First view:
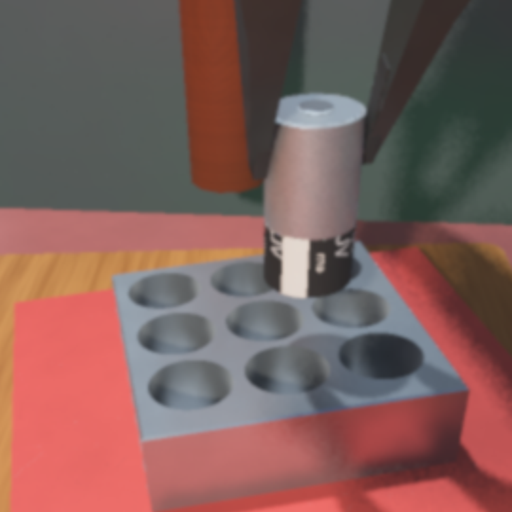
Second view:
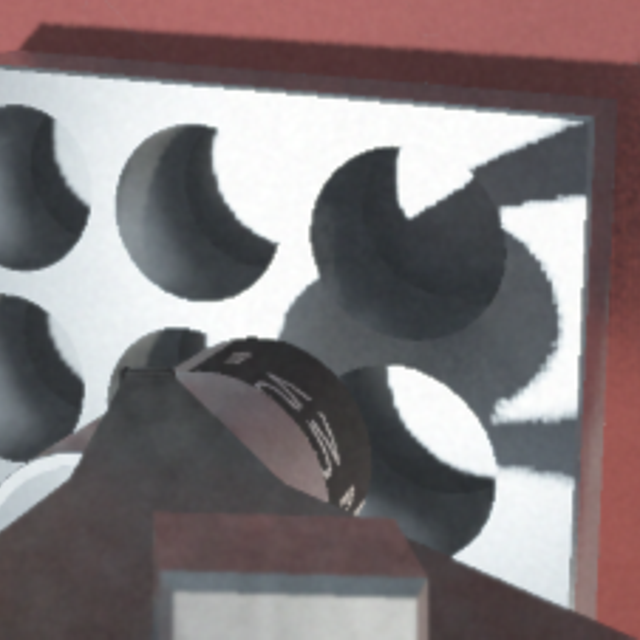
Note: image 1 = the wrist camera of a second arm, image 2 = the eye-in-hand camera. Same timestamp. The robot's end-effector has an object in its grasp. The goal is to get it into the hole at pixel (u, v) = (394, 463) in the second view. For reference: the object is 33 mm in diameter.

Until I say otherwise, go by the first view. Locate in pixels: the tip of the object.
[307, 276]

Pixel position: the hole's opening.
[287, 369]

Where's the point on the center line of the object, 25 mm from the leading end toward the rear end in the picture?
[310, 213]

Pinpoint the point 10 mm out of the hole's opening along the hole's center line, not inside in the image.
[287, 347]

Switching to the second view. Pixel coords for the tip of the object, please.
[265, 443]

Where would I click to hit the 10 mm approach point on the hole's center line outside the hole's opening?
[379, 483]

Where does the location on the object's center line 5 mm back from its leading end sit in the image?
[254, 453]

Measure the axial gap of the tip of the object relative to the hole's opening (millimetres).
32.3

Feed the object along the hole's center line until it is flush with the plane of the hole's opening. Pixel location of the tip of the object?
[327, 386]

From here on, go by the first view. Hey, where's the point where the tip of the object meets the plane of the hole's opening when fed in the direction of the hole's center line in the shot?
[305, 348]

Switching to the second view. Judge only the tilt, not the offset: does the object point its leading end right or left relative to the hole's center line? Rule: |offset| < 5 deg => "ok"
ok

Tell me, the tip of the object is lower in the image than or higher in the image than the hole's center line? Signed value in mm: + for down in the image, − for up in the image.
-11.4

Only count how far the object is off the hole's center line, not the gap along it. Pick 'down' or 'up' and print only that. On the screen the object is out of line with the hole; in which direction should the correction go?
down

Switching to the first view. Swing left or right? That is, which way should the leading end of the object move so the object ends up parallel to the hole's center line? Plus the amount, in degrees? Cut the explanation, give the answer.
1 deg right
